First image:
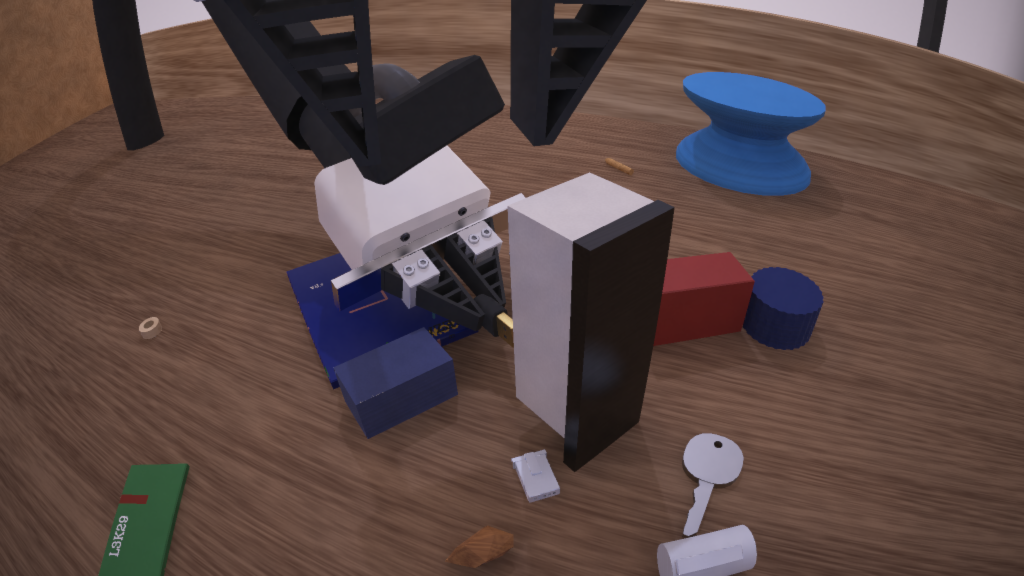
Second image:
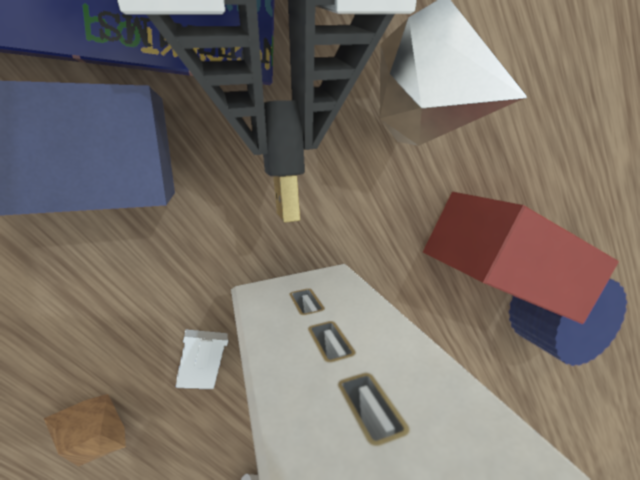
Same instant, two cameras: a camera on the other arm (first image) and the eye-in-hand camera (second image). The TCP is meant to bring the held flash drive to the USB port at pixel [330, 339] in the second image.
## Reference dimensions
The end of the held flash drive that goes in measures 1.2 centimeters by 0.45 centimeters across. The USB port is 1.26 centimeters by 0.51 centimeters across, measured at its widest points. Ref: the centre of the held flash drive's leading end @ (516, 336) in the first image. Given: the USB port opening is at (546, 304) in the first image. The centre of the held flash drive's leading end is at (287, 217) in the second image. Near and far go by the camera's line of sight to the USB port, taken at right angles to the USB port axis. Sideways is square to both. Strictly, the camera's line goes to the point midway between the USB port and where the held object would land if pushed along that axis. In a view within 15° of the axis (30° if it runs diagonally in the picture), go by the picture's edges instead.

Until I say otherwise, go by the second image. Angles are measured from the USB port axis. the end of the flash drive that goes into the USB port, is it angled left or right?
left
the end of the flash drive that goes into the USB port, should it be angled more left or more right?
right
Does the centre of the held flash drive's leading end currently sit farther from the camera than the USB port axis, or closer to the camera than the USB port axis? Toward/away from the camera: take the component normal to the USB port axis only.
Farther
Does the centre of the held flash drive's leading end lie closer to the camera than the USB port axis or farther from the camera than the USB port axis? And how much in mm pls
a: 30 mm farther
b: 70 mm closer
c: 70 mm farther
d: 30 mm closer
a
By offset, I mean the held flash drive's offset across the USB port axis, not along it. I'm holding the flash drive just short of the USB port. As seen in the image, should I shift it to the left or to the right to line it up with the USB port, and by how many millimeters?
To the right, 7 mm
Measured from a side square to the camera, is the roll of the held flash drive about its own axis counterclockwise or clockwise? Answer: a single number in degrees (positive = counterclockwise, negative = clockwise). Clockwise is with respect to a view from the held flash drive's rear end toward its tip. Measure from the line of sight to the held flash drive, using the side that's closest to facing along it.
10
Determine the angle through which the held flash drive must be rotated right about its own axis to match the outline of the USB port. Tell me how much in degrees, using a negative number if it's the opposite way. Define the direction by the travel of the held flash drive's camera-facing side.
2
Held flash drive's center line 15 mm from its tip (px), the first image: (496, 320)
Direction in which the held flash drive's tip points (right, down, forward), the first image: [0.61, 0.46, -0.65]
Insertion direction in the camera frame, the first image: [0.64, 0.45, -0.63]
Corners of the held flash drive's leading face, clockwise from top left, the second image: (276, 213), (291, 212), (300, 220), (283, 222)
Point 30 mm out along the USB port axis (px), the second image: (317, 200)
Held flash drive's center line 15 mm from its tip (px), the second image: (283, 162)
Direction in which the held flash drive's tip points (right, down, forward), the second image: [0.05, 0.96, 0.29]
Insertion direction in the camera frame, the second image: [0.09, 0.95, 0.30]
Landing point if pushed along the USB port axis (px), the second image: (296, 284)
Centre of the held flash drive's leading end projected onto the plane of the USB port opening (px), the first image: (546, 360)
